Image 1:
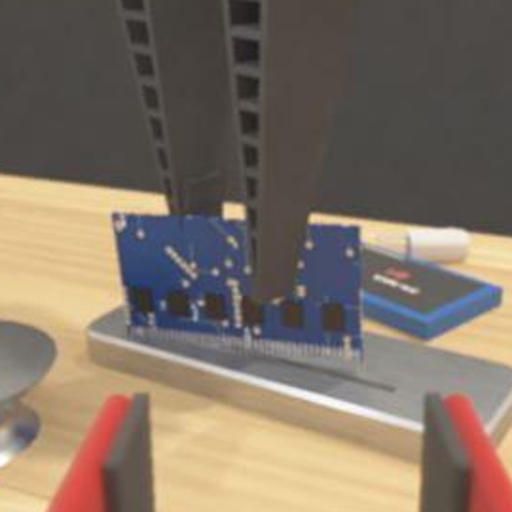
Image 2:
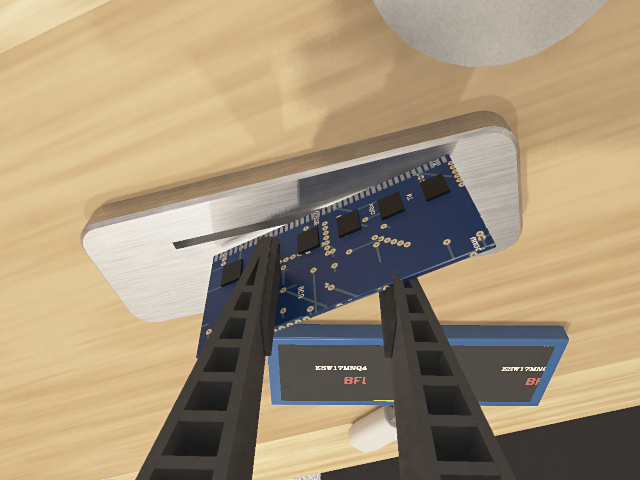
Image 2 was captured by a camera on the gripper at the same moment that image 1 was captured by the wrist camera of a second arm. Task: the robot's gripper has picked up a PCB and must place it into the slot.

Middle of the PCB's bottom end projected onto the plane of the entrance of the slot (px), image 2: [325, 205]
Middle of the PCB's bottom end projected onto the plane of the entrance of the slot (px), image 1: [240, 353]
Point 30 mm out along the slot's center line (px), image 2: [287, 277]
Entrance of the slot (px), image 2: [291, 219]
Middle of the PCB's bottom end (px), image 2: [325, 209]
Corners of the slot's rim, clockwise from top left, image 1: [170, 333], [175, 329], [395, 387], [391, 392]

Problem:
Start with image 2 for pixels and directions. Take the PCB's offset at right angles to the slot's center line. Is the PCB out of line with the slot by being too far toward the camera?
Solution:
Yes
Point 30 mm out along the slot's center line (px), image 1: [274, 277]

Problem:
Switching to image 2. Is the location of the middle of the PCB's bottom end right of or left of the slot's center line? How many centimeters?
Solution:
1.1 cm right

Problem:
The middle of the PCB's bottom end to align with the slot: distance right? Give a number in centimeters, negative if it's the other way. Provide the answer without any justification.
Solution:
-1.1

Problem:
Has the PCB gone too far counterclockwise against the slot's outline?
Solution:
Yes

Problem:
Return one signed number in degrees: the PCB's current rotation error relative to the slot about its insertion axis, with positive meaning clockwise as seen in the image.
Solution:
-10
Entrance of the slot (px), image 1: [275, 358]
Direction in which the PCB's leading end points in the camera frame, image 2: [-0.05, -0.61, 0.79]

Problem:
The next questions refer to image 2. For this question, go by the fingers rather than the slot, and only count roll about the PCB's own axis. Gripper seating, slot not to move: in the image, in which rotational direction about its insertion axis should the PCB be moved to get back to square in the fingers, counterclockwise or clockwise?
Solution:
Clockwise
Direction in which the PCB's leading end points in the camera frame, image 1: [0.05, 0.91, 0.42]
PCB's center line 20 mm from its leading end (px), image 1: [235, 293]
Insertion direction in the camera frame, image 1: [0.01, 0.90, 0.44]

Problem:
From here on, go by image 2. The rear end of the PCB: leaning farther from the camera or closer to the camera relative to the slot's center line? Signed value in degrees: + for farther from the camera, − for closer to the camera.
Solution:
-1
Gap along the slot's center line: 0.2 cm
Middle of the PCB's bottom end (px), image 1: [240, 346]

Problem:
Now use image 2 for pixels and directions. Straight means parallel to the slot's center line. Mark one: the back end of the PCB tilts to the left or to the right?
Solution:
right
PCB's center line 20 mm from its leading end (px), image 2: [329, 246]

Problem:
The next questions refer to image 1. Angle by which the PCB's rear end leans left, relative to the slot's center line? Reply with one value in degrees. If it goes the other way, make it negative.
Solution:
2

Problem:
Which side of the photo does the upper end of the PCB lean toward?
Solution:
The left.
